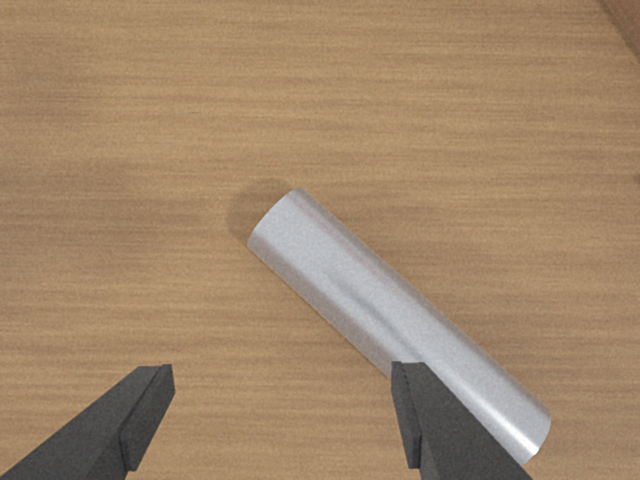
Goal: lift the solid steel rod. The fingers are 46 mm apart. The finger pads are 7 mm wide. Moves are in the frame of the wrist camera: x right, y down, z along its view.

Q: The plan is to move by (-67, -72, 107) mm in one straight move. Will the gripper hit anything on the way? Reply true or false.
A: false
